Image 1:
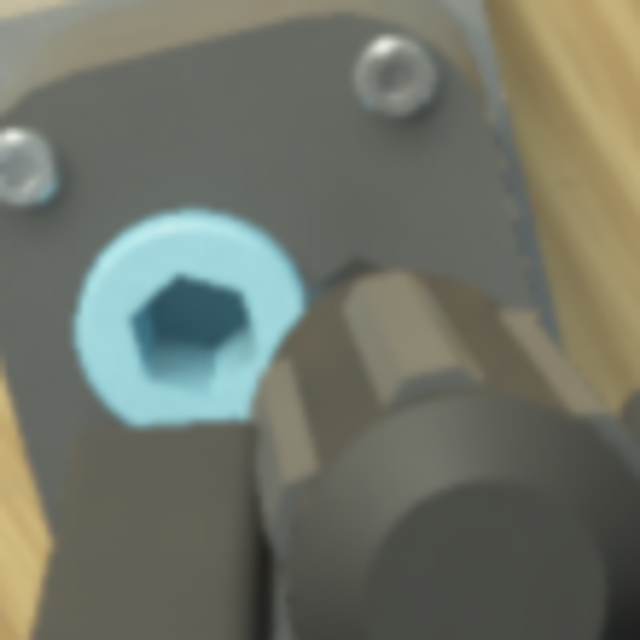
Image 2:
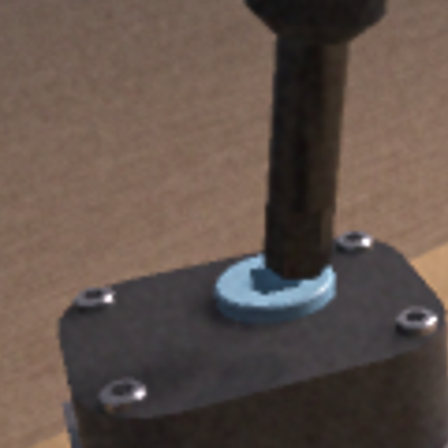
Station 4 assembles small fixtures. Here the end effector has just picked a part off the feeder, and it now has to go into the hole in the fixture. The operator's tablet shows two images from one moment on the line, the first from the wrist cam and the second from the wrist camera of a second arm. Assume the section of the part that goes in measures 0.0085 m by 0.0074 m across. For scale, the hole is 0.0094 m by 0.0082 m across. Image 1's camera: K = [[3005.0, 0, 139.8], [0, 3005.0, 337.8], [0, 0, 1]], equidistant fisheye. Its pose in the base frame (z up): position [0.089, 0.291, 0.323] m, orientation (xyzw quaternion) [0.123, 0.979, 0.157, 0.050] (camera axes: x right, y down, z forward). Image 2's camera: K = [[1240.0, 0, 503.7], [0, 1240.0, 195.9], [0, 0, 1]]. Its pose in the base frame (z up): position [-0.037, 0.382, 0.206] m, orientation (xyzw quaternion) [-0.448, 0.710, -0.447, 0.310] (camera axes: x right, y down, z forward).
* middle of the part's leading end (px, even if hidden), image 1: (361,319)
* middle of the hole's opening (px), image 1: (194,336)
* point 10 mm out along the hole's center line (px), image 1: (187,384)
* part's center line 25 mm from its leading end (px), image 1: (390,385)
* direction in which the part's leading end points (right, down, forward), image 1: [0.00, -0.16, 0.99]
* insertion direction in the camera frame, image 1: [0.06, -0.32, 0.95]
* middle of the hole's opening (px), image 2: (274,278)
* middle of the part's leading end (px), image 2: (296,267)
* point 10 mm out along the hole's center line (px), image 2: (265,211)
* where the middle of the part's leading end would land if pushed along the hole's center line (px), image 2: (302,315)
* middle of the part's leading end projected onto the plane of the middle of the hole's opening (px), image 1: (359,287)
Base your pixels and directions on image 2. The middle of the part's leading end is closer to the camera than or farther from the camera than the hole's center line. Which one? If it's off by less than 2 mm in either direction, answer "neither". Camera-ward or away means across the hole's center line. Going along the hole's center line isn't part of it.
closer
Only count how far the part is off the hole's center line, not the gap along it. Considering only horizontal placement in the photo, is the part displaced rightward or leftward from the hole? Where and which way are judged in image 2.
It's displaced rightward.
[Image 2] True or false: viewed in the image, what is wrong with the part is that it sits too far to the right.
True
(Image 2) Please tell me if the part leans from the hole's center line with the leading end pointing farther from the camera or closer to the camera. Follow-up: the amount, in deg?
3.7° farther
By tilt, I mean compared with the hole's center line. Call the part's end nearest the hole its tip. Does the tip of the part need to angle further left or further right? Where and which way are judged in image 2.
Further right
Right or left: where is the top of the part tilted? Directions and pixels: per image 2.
right
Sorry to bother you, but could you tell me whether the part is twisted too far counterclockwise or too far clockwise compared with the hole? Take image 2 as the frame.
Clockwise
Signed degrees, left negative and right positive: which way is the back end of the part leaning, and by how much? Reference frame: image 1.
+2.8°
